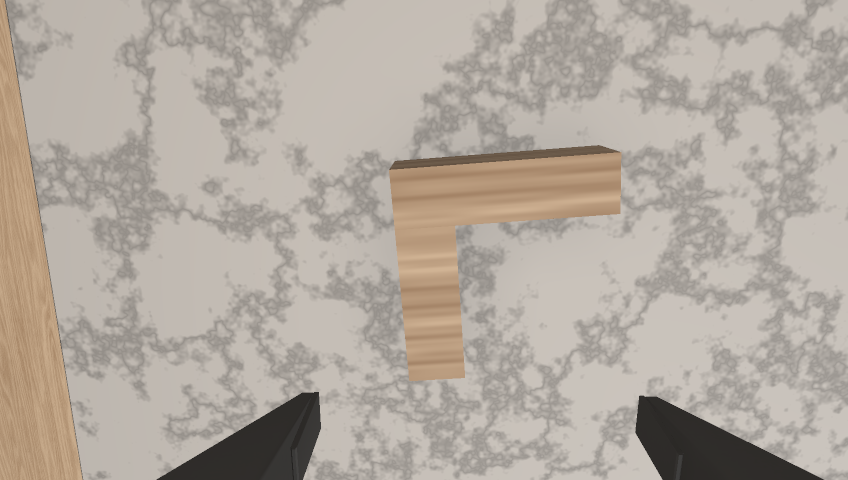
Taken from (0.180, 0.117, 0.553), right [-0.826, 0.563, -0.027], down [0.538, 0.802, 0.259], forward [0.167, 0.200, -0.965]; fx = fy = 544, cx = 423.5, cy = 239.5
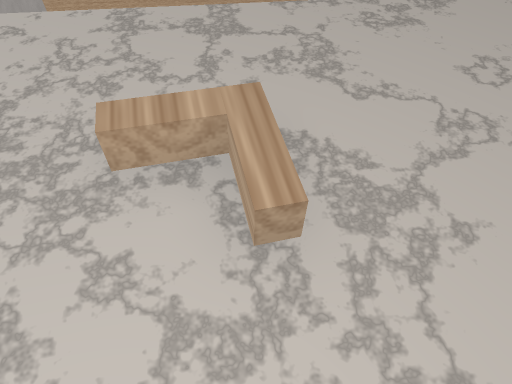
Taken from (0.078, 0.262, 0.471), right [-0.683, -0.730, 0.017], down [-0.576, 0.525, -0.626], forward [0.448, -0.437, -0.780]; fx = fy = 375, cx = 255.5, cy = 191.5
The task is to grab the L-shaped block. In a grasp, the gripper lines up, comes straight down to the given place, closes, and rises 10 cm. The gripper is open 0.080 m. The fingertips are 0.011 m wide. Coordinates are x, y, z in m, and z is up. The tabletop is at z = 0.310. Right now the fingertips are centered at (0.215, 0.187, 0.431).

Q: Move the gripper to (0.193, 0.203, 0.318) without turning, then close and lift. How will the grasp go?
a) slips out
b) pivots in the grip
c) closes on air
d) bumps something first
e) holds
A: d

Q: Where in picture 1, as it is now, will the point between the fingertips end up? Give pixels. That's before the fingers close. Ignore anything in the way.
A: (520, 273)

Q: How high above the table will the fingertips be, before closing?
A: 0.008 m
